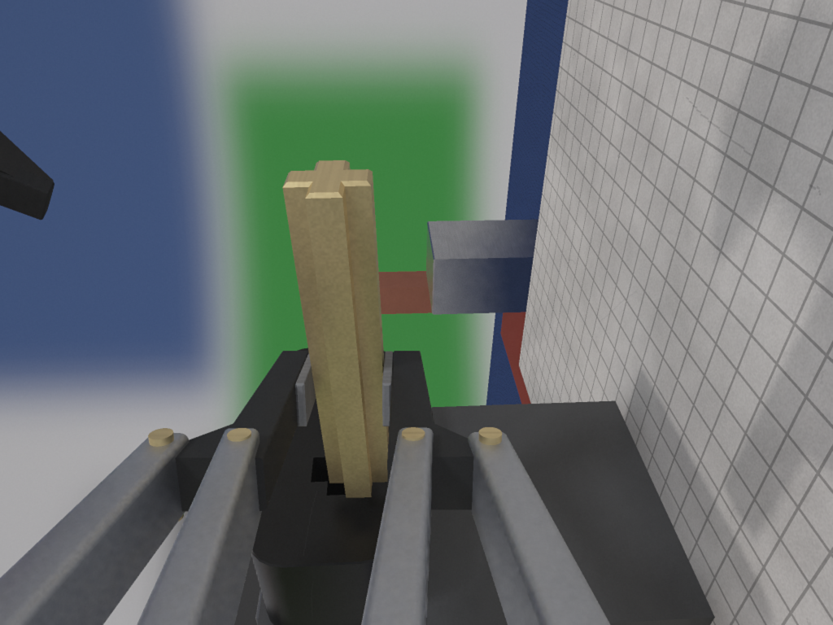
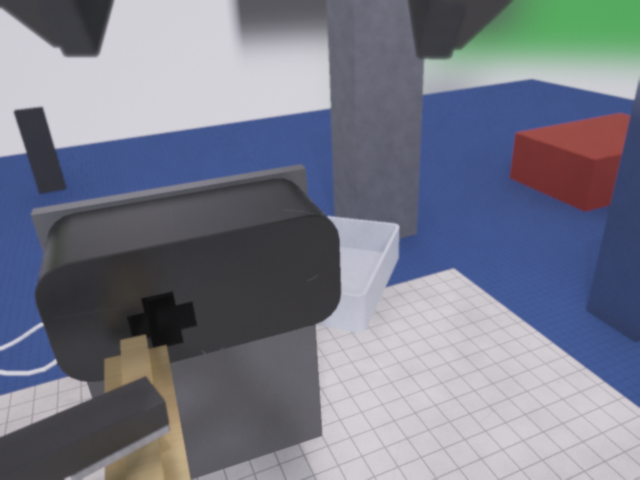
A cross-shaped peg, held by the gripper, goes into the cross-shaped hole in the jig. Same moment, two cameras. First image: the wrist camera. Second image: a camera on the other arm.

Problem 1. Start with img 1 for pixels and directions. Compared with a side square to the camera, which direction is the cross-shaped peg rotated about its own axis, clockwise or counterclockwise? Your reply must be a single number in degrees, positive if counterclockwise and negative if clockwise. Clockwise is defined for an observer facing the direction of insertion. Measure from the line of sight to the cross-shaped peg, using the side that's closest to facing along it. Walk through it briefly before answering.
Across its leading end, its midline runs from (333,474) to (387,473)
Square to the camera, that would run from (333,478) to (387,470)
So it's rolled about 8° clockwise
Final answer: -8
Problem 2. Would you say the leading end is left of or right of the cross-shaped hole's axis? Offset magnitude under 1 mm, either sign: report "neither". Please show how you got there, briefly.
Leading end at (360,474), cross-shaped hole at (343,468)
Gap along the axis ≈ 9.0 mm
Pushed straight in, it lands at (361,492)
Its miss has a component of 16.1 px right
Scale that way ≈ 3.02 px/mm
Offset = 16.1 / 3.02 = 5.3 mm
Final answer: Right
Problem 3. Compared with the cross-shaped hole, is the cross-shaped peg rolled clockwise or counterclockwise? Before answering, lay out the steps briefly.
Across its leading end, its midline runs from (333,474) to (387,473)
Matched to the cross-shaped hole, that would run from (333,475) to (387,472)
So it's rolled about 2° clockwise
Final answer: Clockwise
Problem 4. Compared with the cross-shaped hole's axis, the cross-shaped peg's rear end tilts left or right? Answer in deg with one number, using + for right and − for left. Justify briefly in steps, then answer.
Leading end at (360,474)
50 mm back along its center line: (347,354)
If it were straight, that would be at (352,354)
The difference has a component of 4.8 px left
At about 3.75 px/mm, that's 4.8 / 3.75 = 1.3 mm
Its rear end leans asin(1.3 / 50) = 1° that way, so its leading end points right
Final answer: -1
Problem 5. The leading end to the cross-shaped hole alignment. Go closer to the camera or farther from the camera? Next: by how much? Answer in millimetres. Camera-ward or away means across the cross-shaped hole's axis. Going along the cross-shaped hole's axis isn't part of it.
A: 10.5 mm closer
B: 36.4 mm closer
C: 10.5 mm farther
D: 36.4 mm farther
C
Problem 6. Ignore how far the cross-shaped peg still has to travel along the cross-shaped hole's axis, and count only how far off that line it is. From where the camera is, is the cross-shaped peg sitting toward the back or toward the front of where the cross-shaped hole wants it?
front
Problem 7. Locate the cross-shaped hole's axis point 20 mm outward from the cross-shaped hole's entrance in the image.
(340,427)
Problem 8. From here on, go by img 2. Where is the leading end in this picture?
(137,360)
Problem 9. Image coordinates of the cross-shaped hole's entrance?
(163,321)
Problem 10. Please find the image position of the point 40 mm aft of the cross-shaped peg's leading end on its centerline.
(146,451)
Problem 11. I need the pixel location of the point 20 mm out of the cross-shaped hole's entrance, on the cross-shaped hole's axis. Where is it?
(169,357)
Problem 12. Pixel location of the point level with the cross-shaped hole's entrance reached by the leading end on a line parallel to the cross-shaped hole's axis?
(136,343)
